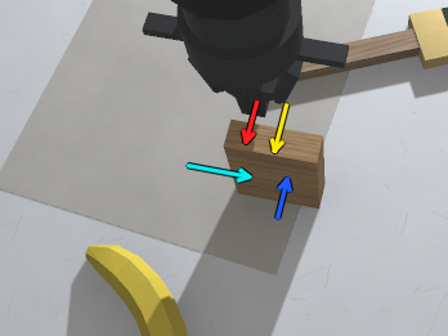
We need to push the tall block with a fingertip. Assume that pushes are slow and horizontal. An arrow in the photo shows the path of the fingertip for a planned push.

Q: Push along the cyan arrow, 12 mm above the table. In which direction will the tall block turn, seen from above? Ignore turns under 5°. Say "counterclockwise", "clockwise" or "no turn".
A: no turn
